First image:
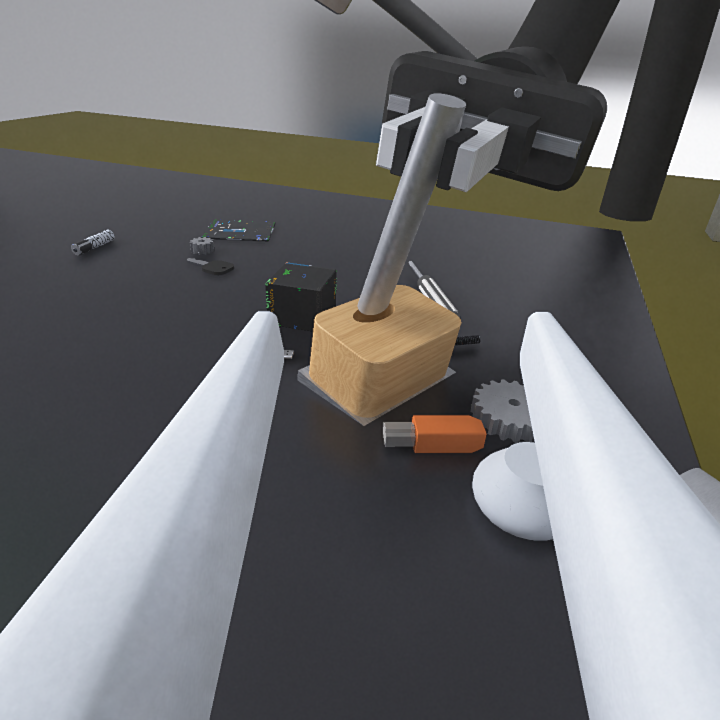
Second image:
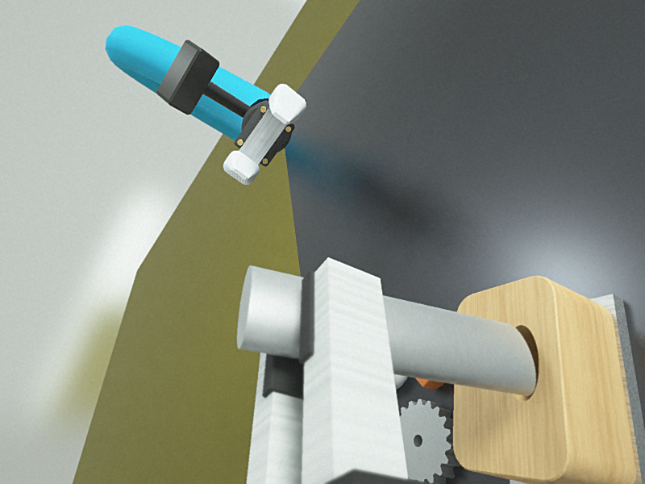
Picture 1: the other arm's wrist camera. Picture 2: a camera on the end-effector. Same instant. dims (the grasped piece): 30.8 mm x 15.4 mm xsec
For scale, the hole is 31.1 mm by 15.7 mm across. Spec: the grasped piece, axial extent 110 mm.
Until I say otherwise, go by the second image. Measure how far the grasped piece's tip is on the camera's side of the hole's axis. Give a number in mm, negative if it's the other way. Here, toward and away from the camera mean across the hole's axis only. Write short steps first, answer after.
The second image: tip at [515, 357], hole at [521, 361]
The first image: tip at [374, 302], hole at [374, 312]
Let g be the gap along the axis, d the offset away from the second image's camera, and s the offset downward in the second image
s ≈ -0.6 mm
In the second image it looks 2.5 mm out along the axis: 0.64 g + 0.77 d = 2.5
In the first image it looks 5.2 mm out along the axis: 0.85 g - 0.47 d + 0.24 s = 5.2
Solving: g = 5.5 mm, d = -1.4 mm
Final answer: +1.4
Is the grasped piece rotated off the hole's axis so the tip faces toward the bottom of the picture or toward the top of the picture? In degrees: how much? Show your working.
Tip at [515, 357]
50 mm back along its center line: [407, 336]
If it were straight, that would be at [417, 321]
The difference has a component of 18.1 px toward the bottom of the picture
At about 2.8 px/mm, that's 18.1 / 2.8 = 6.5 mm
Its rear end leans asin(6.5 / 50) = 7° that way, so its tip points toward the top of the picture
Final answer: up, 7 degrees
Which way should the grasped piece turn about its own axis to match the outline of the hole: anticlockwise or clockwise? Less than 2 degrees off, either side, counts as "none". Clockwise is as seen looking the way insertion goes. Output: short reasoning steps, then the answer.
Across its tip, its midline runs from [502, 325] to [529, 394]
Matched to the hole, that would run from [511, 320] to [519, 397]
So it's rolled about 20° anticlockwise
Final answer: clockwise
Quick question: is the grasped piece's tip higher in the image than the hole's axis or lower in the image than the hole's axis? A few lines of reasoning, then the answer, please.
Tip at [515, 357], hole at [521, 361]
Gap along the axis ≈ 5.6 mm
Pushed straight in, it lands at [524, 361]
Its miss has a component of 1.6 px toward the top of the picture
Scale that way ≈ 2.48 px/mm
Offset = 1.6 / 2.48 = 0.6 mm
Final answer: higher
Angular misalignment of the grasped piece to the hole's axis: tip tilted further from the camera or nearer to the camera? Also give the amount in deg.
nearer, 4 degrees
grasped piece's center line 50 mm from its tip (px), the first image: [403, 223]
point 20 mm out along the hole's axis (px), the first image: [380, 281]
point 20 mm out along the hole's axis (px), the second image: [486, 348]
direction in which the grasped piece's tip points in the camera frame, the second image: [0.93, 0.23, 0.30]
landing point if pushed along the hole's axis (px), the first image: [372, 311]
